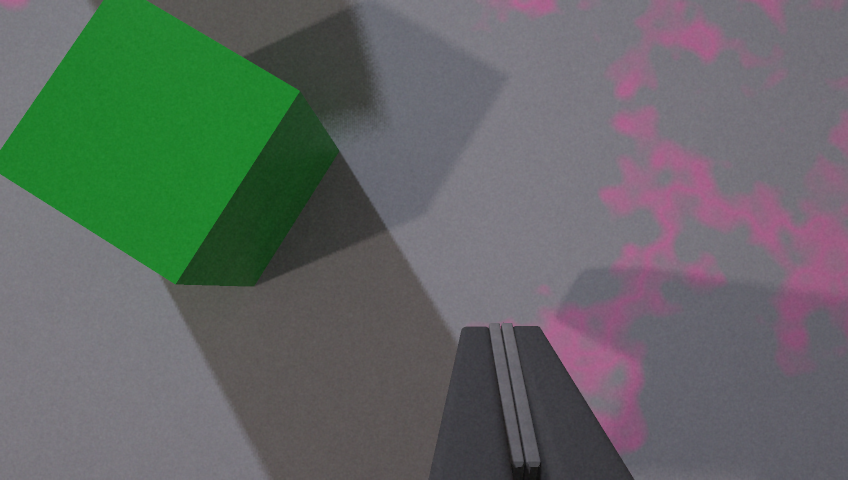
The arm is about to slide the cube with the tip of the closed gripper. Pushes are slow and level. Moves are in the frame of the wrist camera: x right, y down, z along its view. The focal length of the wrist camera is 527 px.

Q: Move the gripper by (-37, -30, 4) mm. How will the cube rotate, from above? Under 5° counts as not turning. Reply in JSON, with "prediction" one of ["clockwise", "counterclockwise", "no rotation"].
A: {"prediction": "counterclockwise"}

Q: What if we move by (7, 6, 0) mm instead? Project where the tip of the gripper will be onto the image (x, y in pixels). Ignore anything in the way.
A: (547, 381)
